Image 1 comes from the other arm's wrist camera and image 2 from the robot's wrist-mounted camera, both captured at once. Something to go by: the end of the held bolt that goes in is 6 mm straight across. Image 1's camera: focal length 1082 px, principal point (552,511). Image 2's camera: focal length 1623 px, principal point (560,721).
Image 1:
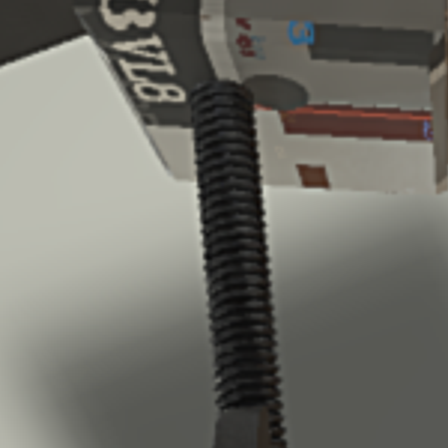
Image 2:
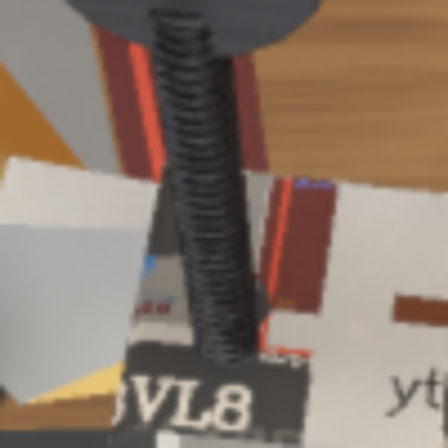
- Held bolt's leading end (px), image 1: (221,95)
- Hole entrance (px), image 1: (275,93)
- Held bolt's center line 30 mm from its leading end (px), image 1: (249,402)
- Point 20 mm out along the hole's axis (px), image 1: (261,295)
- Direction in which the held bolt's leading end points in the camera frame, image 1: [-0.13, -0.98, 0.16]
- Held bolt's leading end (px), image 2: (228,345)
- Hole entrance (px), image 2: (236,303)
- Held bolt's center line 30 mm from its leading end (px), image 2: (192,55)
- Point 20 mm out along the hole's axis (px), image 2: (212,149)
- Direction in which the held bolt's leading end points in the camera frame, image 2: [-0.09, 0.51, 0.86]
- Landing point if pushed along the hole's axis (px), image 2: (228,349)
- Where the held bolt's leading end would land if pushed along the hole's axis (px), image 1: (222,89)
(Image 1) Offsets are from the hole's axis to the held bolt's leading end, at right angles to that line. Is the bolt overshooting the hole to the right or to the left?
left
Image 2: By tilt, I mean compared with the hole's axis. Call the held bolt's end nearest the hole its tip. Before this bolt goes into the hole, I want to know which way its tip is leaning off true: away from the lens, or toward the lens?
Toward the lens
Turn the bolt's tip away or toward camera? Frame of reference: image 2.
away
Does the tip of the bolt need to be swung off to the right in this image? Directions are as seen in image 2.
Yes.
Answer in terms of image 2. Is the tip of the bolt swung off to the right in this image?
No.
